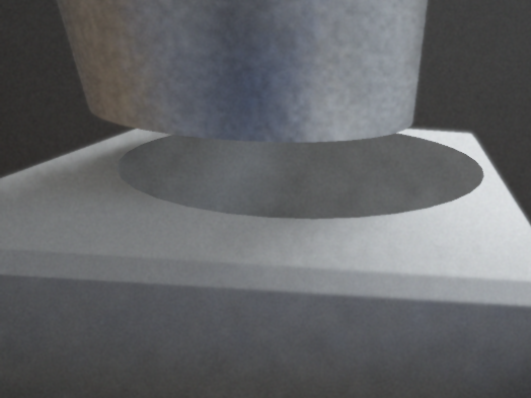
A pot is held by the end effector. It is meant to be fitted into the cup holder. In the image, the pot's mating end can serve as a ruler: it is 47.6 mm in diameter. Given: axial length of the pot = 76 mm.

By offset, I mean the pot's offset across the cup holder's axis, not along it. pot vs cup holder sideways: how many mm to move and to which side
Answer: 7 mm, right
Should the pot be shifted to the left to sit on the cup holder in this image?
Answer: No
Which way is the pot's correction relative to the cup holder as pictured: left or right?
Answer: Right
